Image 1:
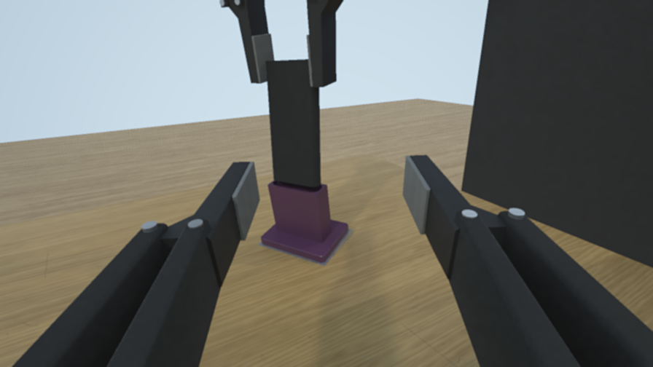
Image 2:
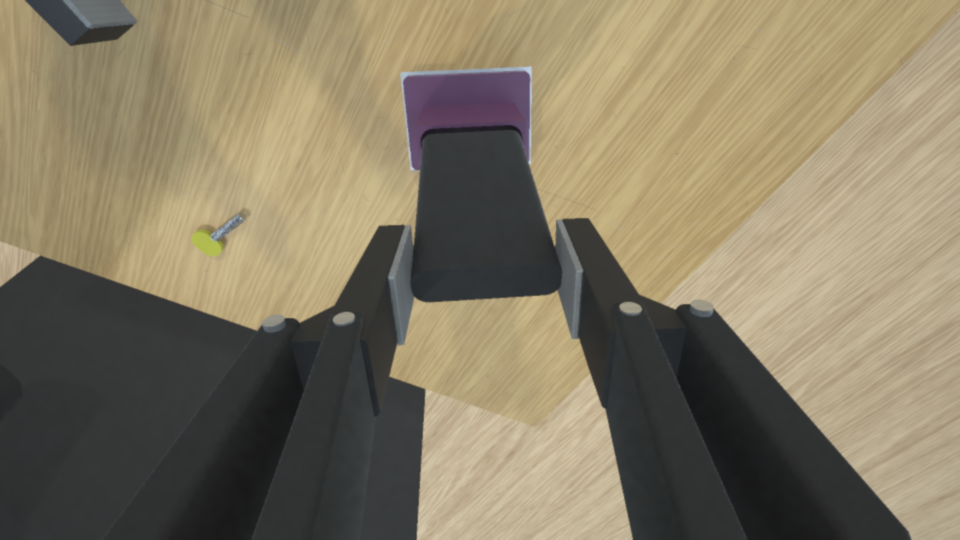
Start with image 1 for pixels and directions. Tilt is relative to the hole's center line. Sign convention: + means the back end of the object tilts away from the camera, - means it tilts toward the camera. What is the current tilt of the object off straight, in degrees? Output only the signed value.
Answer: +9
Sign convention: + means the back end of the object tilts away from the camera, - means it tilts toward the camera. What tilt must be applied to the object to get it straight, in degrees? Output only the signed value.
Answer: -9
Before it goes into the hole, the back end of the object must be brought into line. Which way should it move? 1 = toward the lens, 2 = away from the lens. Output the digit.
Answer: 1
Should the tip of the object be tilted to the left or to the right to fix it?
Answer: The tip should be tilted to the right.
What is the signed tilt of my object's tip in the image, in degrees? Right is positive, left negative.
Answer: -6°
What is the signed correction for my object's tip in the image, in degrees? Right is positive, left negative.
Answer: 6°
